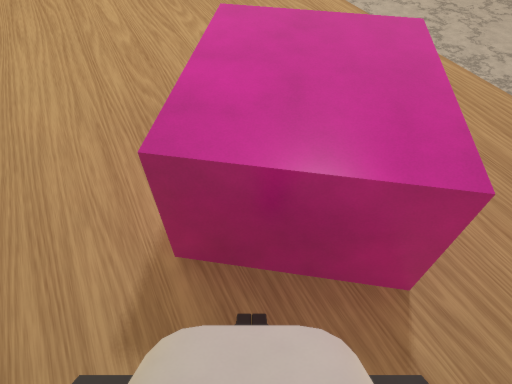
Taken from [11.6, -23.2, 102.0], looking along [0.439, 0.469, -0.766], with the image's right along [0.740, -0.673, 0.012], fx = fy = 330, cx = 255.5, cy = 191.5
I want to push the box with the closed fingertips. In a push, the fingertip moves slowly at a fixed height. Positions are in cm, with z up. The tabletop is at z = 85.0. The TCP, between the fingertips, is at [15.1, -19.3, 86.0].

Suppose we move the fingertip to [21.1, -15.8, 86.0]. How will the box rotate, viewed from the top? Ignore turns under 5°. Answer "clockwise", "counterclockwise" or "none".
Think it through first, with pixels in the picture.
The push goes from [251, 324] to [286, 212].
In the picture, it goes mostly up.
The center of mass is at [305, 131]. Projected to the push's height, it's at [299, 167].
The push's line passes through the center of mass.
Pushing up, through the center of mass, slides it with almost no turn.
Answer: none
